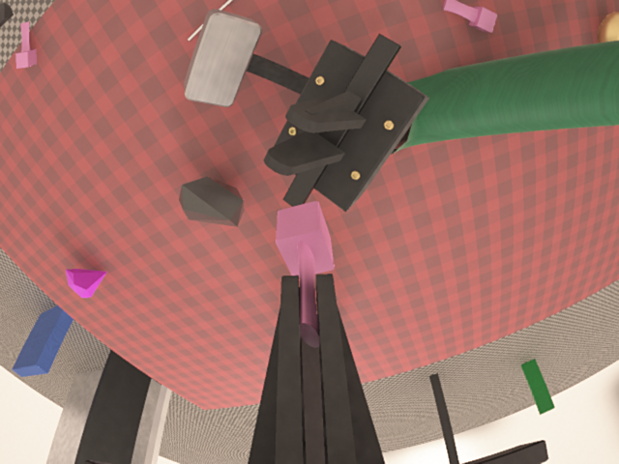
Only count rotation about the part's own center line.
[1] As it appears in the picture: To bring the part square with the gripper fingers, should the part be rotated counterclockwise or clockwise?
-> clockwise

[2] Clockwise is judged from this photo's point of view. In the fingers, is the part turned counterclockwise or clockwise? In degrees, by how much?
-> 15° counterclockwise
